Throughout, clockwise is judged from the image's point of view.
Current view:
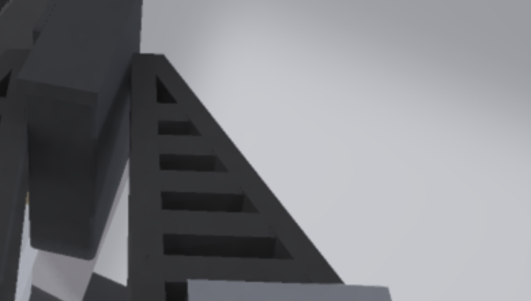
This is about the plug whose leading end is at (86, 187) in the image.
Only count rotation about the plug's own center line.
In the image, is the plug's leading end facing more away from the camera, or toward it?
Away
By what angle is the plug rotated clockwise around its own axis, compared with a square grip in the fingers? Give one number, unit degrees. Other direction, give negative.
12.7
